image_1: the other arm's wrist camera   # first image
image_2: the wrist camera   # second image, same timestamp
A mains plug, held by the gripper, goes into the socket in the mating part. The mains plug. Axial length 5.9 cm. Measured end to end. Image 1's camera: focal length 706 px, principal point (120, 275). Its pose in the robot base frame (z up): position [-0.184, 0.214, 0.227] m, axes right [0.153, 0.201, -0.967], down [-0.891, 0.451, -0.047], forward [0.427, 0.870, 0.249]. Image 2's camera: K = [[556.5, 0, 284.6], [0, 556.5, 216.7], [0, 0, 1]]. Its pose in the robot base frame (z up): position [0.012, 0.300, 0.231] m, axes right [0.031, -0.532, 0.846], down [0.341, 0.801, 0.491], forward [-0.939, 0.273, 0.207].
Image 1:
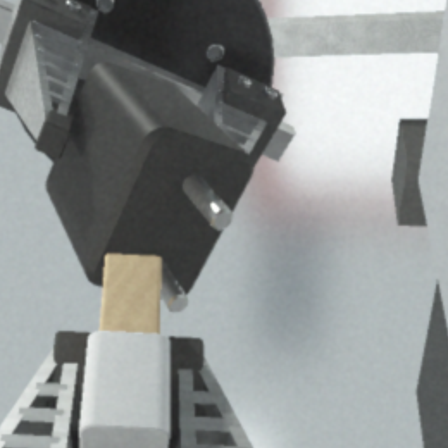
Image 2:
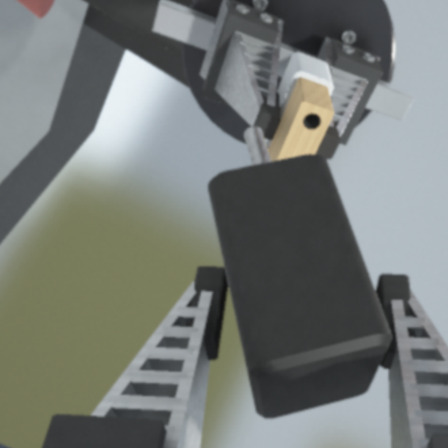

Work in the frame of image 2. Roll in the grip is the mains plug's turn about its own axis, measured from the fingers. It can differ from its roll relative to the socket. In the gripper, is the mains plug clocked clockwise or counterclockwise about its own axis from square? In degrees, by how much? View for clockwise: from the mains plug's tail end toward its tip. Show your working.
Across its tip, its midline runs from (246, 158) to (262, 155)
Square in the fingers, that would run from (246, 158) to (262, 155)
So it's rolled about 0°
Final answer: 0°
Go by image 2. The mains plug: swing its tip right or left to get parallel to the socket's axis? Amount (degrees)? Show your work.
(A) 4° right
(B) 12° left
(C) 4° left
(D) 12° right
Tip at (254, 156)
50 mm back along its center line: (308, 344)
If it were straight, that would be at (251, 298)
The difference has a component of 54.0 px right
At about 5.26 px/mm, that's 54.0 / 5.26 = 10.3 mm
Its tail end leans asin(10.3 / 50) = 12° that way, so its tip points left
Final answer: D
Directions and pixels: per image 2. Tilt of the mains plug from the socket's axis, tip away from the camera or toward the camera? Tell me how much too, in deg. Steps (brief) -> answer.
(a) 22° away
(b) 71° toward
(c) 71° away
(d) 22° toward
If it were straight, the mains plug would be seen about 30° from end-on
It's seen about 52° from end-on
Its tail end leans 52 - 30 = 22° away from the camera, so its tip points toward the camera
Final answer: d
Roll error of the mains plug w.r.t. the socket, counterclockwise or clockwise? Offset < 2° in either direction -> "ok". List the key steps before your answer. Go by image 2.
Across its tip, its midline runs from (246, 158) to (262, 155)
Matched to the socket, that would run from (247, 156) to (262, 157)
So it's rolled about 25° counterclockwise
Final answer: Counterclockwise
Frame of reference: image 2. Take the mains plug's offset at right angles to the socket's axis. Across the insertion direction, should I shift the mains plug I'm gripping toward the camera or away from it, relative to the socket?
I should shift it away from the camera.
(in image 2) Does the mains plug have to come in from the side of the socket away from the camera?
No
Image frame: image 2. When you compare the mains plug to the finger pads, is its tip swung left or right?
Left
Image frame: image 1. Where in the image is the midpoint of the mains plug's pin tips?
(200, 264)
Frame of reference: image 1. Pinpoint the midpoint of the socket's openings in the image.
(130, 308)
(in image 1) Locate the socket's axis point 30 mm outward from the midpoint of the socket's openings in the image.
(136, 193)
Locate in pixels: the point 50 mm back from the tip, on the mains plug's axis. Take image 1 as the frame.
(122, 155)
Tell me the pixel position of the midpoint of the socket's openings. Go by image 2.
(298, 151)
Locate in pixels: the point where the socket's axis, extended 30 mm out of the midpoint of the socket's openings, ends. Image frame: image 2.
(305, 216)
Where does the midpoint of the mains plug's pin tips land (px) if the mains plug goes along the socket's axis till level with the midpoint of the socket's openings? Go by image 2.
(255, 135)
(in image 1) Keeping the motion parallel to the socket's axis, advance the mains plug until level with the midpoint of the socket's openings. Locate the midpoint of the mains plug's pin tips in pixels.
(201, 310)
